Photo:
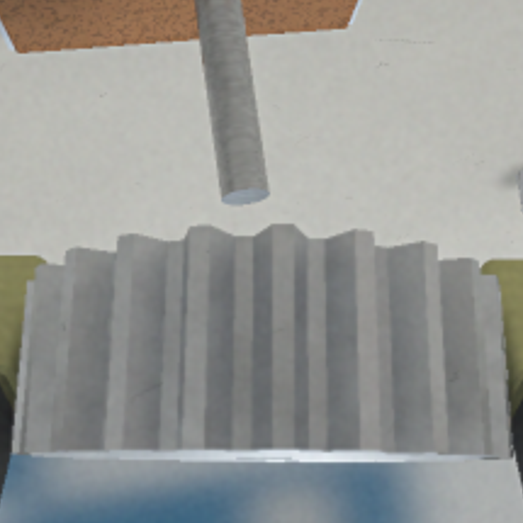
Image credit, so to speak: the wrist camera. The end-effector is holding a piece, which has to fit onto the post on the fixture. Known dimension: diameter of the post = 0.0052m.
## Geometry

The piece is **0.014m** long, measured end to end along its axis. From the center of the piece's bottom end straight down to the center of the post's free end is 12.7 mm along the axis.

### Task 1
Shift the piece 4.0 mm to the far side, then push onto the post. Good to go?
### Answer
No. Swing the piece's tail end 8.3° right and 6.9° to the far side, pivoting on its leading end. Then make that move, and slide it straight on.

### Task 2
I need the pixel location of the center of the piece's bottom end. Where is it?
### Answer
(263, 308)

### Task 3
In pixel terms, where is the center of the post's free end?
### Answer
(245, 197)

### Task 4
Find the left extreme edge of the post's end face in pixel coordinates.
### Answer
(221, 200)

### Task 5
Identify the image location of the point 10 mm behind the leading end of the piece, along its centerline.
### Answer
(262, 409)

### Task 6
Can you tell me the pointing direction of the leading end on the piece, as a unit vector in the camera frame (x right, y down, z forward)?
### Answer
[0.01, -0.98, 0.22]

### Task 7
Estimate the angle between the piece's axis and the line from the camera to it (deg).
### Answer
75.5°

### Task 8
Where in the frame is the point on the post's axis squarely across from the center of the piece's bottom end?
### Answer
(262, 313)

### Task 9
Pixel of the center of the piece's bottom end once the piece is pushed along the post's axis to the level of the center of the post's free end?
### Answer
(245, 184)

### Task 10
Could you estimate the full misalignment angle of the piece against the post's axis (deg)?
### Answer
10.8°
